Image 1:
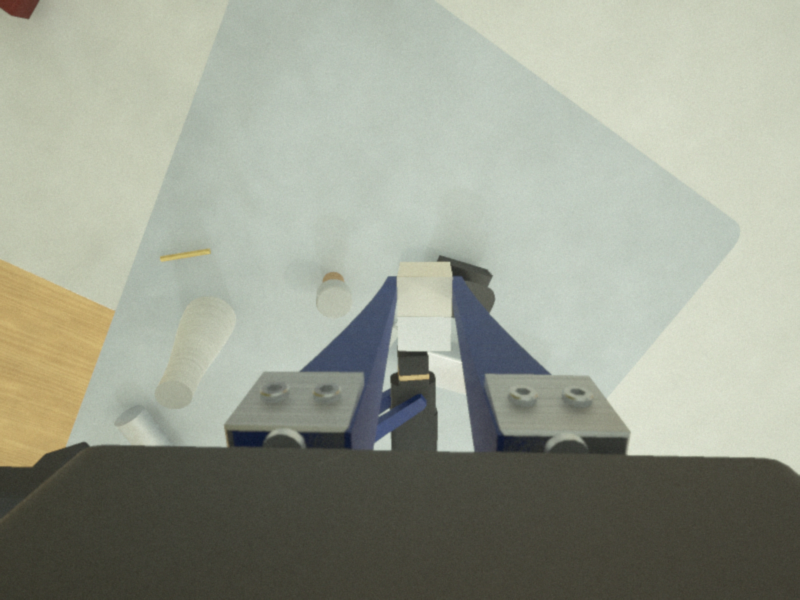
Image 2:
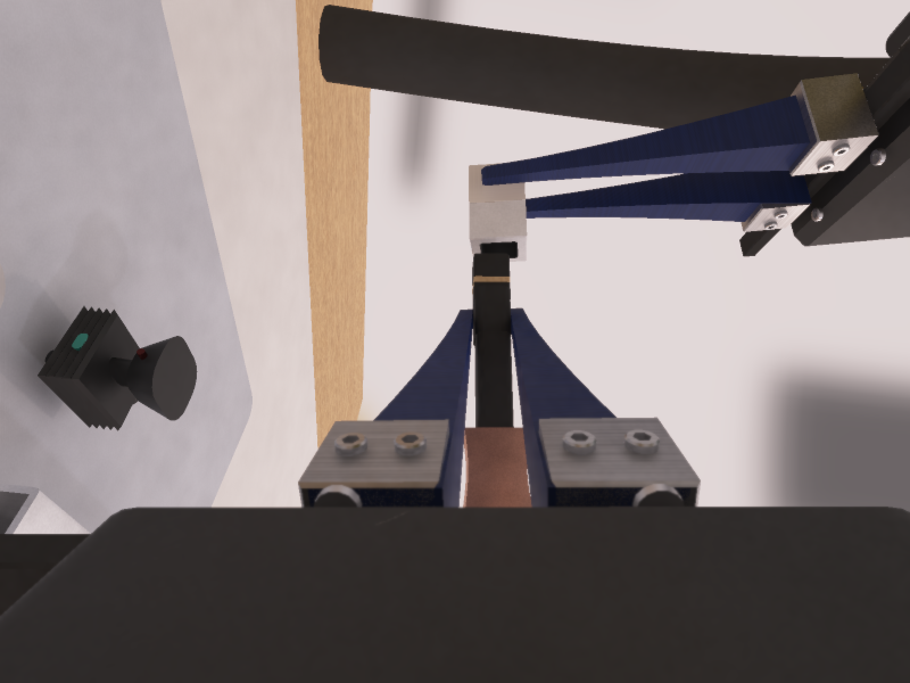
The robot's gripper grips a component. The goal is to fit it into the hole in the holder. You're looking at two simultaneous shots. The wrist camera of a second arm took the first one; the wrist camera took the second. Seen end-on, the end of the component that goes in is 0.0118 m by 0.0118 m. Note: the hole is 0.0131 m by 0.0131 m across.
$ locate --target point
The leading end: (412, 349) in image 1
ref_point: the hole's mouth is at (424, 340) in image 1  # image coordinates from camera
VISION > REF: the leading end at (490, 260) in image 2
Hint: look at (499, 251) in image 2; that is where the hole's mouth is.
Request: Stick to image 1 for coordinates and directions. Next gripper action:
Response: Twist the component 8 degrees counterclockwise, as seen from its back end. Move the component 4.7 mm right and 3.1 mm to the near side. Then slide it straight in.
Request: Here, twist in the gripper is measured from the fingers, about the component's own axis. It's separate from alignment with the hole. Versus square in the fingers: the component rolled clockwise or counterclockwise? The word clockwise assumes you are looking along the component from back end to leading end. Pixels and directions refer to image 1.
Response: Clockwise
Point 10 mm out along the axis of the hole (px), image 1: (424, 362)
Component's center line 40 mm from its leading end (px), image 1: (413, 433)
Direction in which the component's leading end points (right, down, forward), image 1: [-0.02, -0.94, -0.34]
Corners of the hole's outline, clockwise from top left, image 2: (479, 243), (517, 241), (517, 258), (481, 260)
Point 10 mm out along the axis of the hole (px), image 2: (499, 277)
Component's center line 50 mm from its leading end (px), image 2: (493, 407)
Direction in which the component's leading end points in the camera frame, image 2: [0.00, -0.96, 0.28]
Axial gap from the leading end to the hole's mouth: 5.8 mm
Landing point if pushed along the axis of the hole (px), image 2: (489, 245)
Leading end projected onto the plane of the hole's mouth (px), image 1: (412, 336)
